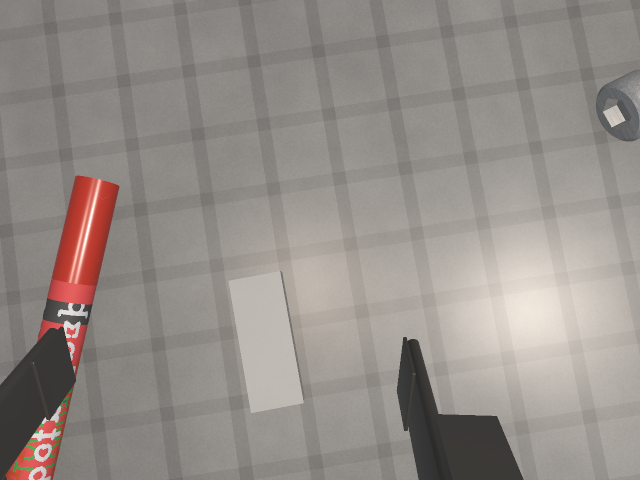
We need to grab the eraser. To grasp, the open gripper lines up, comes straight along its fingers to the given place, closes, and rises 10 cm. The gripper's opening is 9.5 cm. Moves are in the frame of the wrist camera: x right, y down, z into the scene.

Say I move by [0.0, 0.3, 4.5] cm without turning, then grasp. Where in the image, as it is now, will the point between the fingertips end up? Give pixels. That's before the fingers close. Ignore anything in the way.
[256, 338]

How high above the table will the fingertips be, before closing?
0.9 cm

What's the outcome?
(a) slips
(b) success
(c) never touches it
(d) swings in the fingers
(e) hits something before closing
b
